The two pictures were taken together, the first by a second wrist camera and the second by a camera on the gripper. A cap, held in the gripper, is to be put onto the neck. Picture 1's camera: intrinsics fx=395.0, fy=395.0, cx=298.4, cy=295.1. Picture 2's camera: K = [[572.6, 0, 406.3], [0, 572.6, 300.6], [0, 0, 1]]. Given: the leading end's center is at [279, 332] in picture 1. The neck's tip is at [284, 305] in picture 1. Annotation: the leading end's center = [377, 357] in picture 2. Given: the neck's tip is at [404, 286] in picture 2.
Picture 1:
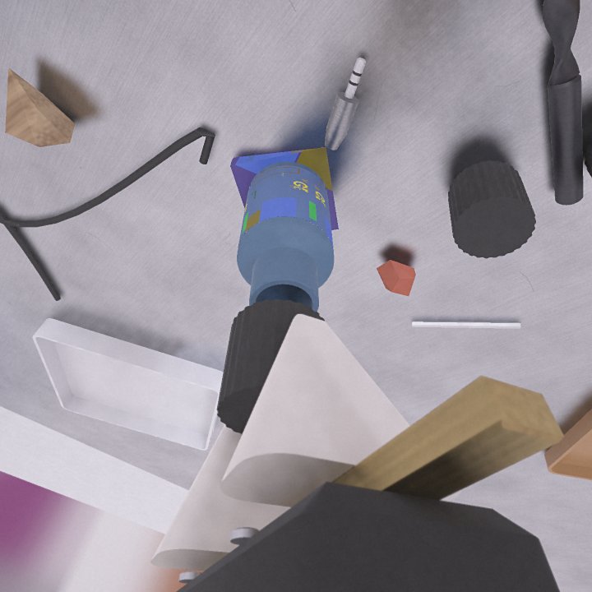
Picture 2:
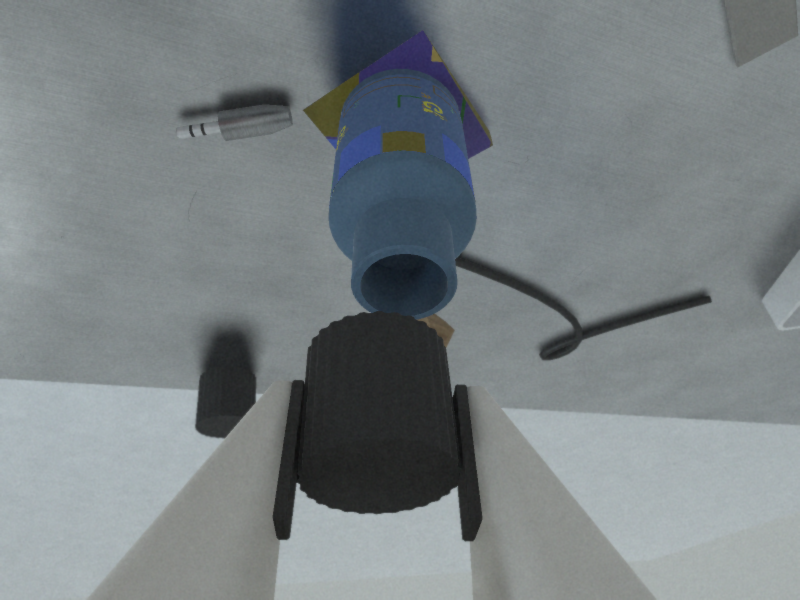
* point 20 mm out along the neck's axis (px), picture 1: [282, 350]
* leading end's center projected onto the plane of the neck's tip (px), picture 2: [378, 296]
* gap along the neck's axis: 18.4 mm
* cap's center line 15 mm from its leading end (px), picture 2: [378, 418]
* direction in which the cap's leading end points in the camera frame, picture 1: [0.02, -0.72, 0.70]
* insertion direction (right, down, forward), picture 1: [0.00, -0.70, 0.72]
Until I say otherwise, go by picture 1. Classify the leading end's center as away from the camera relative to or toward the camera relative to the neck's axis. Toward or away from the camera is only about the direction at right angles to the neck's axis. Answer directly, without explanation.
toward
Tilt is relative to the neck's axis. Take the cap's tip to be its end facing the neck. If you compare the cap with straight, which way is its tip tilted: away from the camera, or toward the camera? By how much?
Toward the camera, 2 degrees
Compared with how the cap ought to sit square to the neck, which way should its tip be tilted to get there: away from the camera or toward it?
Away from the camera
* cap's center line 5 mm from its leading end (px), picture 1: [279, 345]
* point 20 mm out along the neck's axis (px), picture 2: [405, 354]
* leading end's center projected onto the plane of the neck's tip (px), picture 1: [281, 291]
